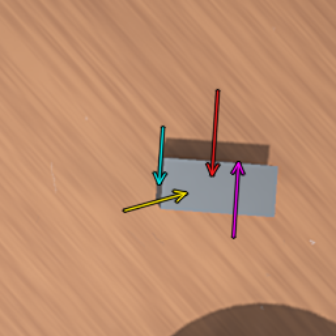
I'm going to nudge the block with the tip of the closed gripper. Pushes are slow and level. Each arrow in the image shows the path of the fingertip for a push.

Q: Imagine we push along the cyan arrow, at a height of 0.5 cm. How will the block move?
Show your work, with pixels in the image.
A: The push goes from [163, 127] to [159, 183].
In the image, it goes mostly down.
The center of mass is at [212, 184]. Projected to the push's height, it's at [207, 183].
The push's line passes left of the center of mass.
Pushing down, left of the center of mass, turns it counterclockwise.
Answer: It slides, and turns counterclockwise by about 35° (seen from above).
